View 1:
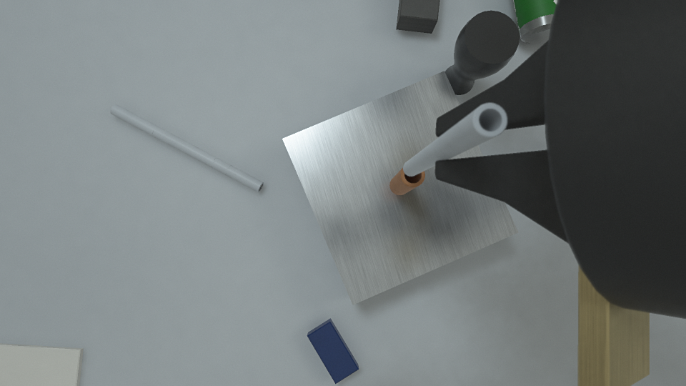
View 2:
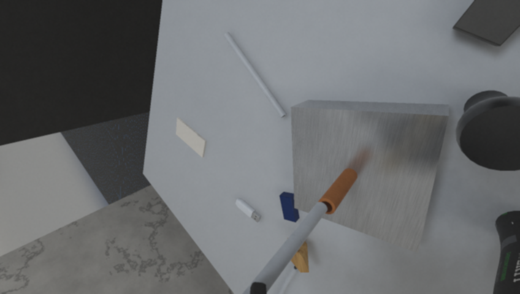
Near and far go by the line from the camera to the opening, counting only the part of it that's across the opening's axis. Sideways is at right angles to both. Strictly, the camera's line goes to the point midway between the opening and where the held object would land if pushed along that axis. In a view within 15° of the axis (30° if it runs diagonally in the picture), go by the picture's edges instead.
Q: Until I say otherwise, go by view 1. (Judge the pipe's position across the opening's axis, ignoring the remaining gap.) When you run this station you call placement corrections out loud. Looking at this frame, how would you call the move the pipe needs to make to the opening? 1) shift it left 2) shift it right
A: 2

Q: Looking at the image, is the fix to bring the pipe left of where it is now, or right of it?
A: The fix is to bring it right.

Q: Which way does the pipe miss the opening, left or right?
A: left

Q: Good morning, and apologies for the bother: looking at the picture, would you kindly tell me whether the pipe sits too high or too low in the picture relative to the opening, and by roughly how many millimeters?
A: Too high, by 2.3 mm

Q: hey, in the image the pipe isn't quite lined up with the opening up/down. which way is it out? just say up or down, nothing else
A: up

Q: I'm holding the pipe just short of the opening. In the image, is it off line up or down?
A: up

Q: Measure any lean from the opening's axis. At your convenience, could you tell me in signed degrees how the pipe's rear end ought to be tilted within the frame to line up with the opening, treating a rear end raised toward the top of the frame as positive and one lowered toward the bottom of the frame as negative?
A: +3°

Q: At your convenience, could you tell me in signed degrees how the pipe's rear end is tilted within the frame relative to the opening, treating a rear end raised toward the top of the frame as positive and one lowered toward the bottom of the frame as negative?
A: -3°

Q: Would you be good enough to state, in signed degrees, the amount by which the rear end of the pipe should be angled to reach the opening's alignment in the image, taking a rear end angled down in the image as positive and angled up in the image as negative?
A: -3°
